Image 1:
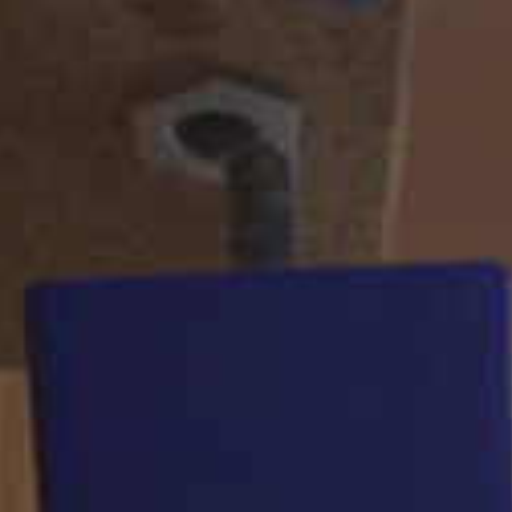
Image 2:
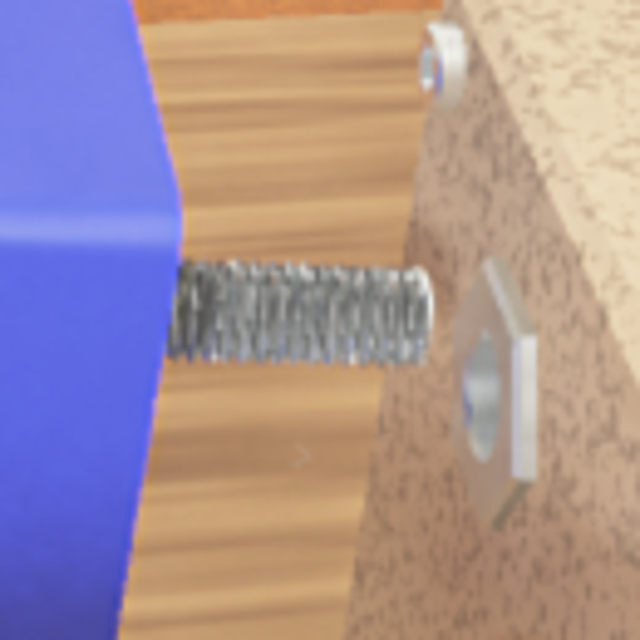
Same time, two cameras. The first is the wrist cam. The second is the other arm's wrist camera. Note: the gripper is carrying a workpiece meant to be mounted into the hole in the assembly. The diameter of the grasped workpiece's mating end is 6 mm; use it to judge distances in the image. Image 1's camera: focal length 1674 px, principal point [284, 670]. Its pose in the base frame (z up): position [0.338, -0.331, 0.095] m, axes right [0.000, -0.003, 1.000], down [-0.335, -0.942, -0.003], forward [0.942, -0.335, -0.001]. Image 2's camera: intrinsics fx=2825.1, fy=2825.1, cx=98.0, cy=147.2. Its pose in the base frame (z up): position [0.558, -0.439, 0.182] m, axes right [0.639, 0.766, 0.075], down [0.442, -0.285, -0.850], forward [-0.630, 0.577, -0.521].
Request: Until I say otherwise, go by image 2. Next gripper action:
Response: Tilt the workpiece's tail end 2 degrees down in the image, pivoting on its tip. Shift the workpiece 0.0042 m down in the image. Then push it straight in.
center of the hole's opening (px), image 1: [215, 136]
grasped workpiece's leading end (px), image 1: [258, 160]
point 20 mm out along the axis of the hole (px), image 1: [213, 368]
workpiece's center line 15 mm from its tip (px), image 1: [267, 337]
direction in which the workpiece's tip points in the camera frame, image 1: [-0.05, -0.97, 0.24]
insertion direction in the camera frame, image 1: [0.00, -0.97, 0.24]
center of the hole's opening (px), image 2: [481, 393]
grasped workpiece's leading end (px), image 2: [419, 318]
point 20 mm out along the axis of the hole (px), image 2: [126, 396]
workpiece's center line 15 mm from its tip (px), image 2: [154, 308]
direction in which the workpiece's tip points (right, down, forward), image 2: [0.99, 0.04, 0.16]
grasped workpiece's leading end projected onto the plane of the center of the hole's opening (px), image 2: [480, 318]
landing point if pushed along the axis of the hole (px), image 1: [258, 120]
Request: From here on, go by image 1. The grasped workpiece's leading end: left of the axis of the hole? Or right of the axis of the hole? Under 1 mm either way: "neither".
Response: right
